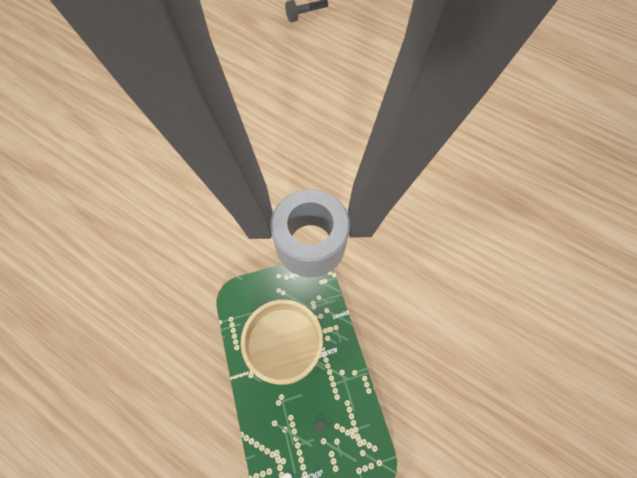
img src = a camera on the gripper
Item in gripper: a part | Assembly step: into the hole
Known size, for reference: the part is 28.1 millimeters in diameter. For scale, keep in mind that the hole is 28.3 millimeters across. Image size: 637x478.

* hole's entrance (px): (282, 339)
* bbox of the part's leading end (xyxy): [275, 212, 345, 277]
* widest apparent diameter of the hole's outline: 77 px
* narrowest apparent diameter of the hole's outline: 73 px
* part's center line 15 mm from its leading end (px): (310, 228)
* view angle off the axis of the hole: 8°
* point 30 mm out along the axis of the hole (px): (277, 326)
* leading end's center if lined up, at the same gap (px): (280, 336)
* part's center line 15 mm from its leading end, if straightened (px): (311, 227)
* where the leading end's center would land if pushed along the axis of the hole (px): (310, 251)
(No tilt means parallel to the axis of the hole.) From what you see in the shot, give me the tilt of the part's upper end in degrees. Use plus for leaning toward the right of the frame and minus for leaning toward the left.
-2°
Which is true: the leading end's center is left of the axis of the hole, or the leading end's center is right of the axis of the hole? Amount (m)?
right, 0.0103 m
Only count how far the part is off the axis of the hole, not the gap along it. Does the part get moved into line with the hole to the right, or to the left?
left
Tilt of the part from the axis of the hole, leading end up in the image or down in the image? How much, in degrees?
up, 1°
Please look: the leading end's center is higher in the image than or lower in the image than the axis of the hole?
higher
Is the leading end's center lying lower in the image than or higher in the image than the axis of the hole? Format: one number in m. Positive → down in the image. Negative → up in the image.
-0.0363
